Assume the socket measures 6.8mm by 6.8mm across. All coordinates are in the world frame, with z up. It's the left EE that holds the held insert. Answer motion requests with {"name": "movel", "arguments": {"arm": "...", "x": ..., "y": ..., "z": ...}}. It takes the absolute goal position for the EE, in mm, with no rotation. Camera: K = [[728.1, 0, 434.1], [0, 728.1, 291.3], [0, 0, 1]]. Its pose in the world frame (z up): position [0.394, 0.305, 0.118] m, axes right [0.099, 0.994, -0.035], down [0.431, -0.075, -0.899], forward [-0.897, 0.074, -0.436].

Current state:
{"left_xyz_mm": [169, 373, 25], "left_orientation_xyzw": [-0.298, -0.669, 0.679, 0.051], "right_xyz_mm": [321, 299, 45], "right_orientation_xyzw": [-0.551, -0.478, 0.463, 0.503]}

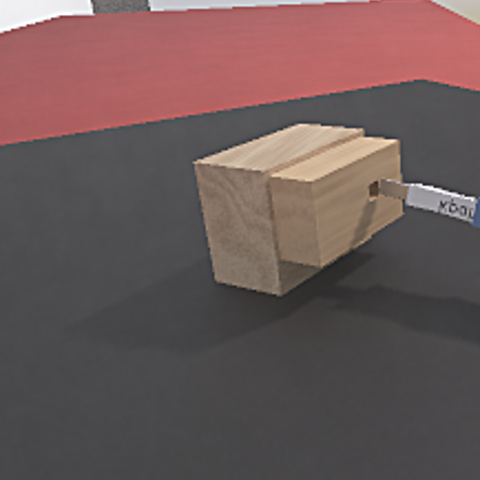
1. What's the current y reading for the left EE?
373 mm
